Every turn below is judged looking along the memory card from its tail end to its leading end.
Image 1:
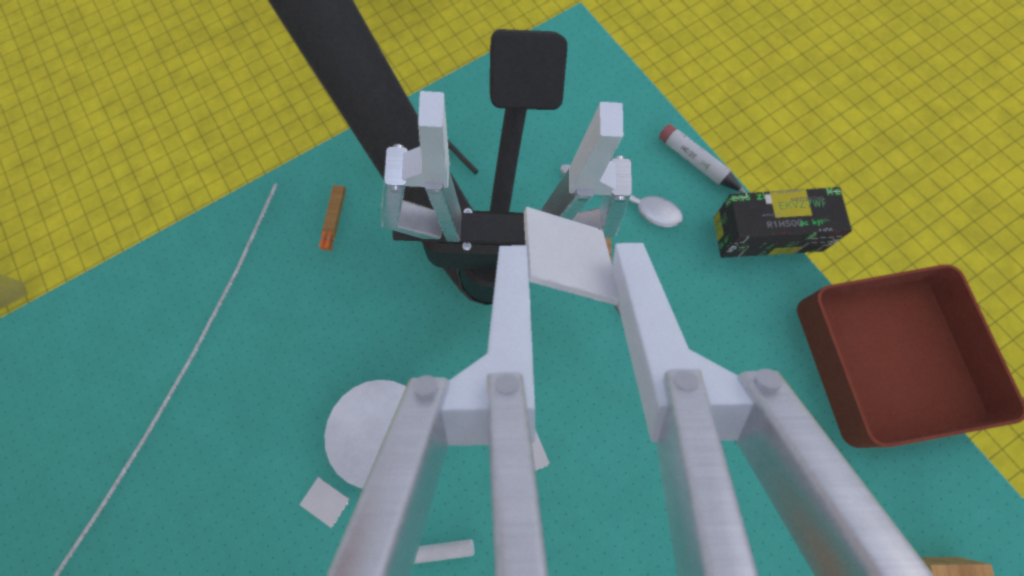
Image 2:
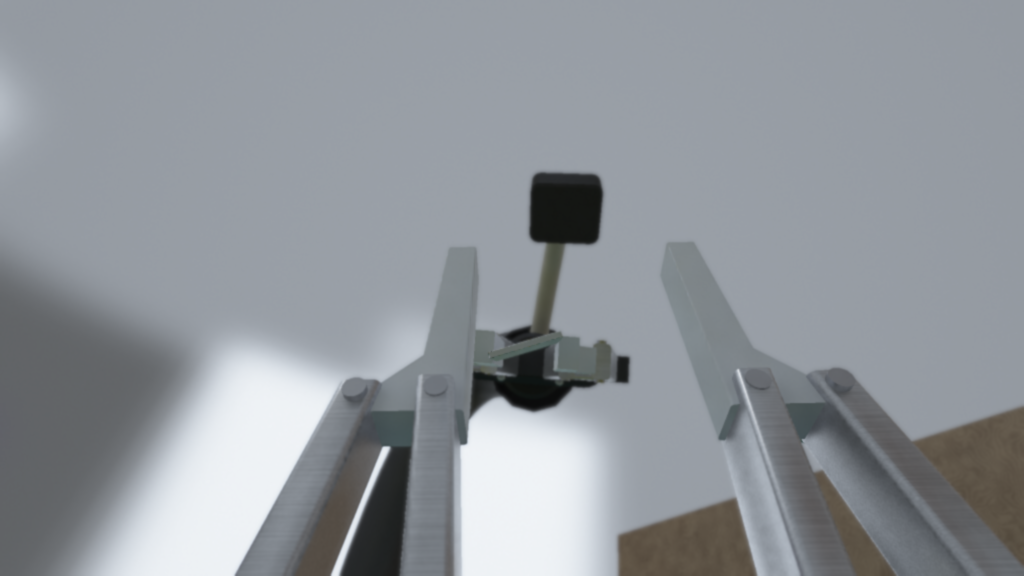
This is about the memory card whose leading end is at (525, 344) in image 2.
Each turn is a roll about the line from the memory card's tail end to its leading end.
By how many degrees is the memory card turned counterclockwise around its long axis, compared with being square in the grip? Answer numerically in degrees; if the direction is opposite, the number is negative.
-20.9
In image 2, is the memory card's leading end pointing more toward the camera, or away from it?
toward
